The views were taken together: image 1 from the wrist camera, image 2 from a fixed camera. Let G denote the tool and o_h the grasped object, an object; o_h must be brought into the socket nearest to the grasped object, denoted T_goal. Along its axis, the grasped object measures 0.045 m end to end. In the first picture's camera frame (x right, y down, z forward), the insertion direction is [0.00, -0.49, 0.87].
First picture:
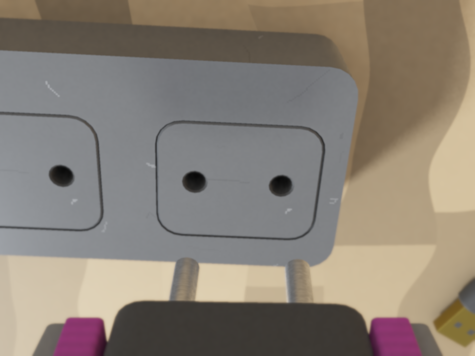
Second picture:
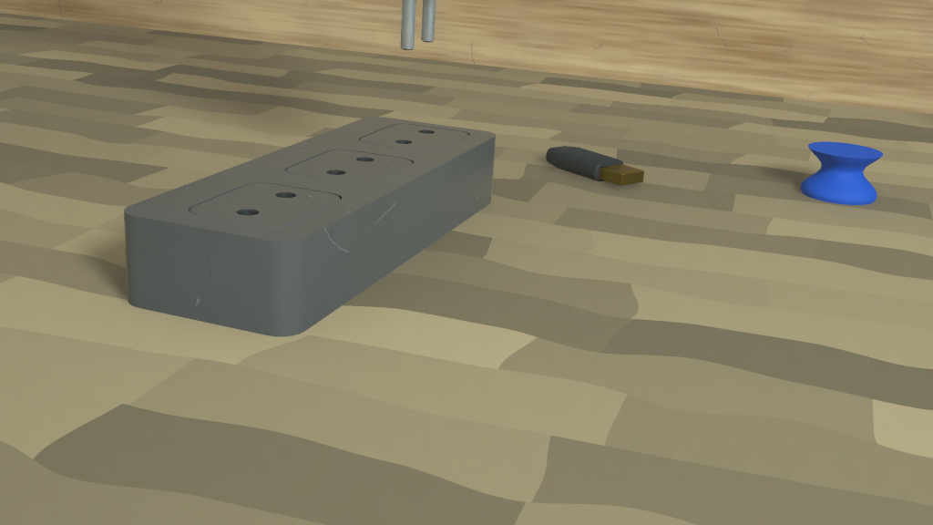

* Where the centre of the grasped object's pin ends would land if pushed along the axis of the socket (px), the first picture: (241, 180)
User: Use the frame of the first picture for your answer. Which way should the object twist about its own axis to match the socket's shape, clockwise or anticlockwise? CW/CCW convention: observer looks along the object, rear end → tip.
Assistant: Clockwise
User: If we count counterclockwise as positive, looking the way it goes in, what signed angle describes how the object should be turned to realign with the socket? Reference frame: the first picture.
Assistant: -3.0°
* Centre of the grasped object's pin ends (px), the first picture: (242, 266)
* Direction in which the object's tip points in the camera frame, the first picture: [0.02, -0.50, 0.87]
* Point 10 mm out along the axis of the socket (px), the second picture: (416, 107)
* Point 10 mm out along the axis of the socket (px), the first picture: (238, 208)
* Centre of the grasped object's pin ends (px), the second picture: (417, 45)
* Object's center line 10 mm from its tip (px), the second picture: (419, 14)
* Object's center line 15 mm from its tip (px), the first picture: (240, 329)
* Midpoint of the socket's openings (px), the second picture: (415, 136)
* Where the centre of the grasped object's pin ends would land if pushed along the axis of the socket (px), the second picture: (413, 136)
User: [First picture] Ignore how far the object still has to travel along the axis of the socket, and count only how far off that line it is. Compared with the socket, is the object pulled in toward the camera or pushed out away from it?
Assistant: Pulled in
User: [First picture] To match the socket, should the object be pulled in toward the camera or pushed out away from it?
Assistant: Pushed out
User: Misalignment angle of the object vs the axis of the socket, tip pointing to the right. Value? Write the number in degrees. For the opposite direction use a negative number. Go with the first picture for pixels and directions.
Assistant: 1.5
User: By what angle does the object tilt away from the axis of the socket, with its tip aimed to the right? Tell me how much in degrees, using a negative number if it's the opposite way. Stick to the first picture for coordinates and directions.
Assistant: 1.5
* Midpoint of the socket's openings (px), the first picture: (238, 183)
